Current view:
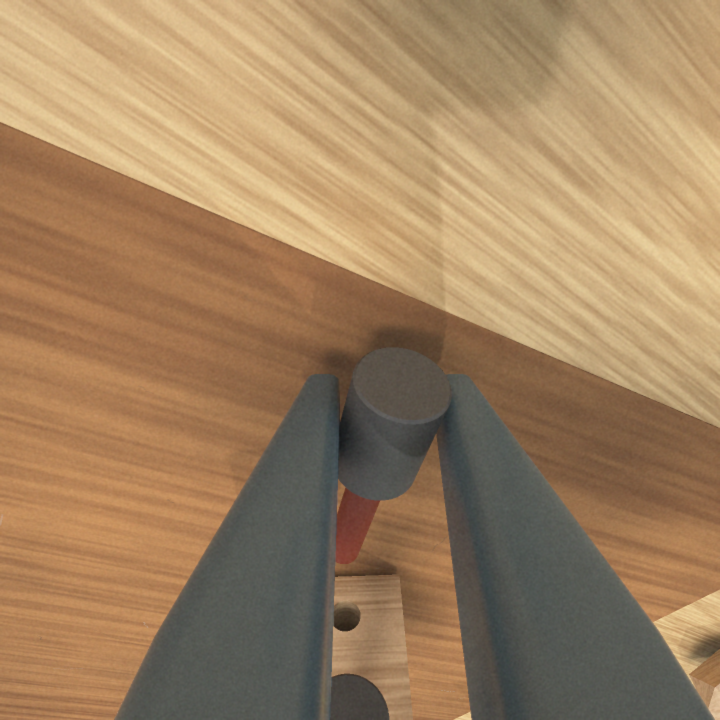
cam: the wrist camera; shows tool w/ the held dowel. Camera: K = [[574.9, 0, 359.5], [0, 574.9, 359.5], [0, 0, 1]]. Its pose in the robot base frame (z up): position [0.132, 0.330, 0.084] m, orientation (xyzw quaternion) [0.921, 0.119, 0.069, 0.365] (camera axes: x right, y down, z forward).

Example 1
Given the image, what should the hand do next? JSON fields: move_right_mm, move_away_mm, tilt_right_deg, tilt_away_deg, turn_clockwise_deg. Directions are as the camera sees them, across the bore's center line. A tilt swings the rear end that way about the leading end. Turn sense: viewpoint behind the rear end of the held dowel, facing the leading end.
{"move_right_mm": 0.1, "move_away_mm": 0.0, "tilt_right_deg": -10, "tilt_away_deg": 3, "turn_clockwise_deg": 0}

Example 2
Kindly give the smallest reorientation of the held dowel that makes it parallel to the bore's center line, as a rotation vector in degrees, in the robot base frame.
[-3, -1, 10]

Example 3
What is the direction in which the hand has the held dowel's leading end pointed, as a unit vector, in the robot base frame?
[0.09, -1.00, -0.05]

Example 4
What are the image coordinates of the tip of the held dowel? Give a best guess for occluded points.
(342, 549)

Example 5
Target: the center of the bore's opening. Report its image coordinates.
(345, 615)

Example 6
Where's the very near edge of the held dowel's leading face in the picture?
(343, 563)

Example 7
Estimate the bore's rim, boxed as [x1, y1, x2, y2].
[330, 600, 360, 631]

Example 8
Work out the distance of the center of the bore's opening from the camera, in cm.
19.4 cm

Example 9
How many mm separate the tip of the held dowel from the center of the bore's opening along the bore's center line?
41 mm

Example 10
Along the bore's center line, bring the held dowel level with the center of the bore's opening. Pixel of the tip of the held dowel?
(345, 615)
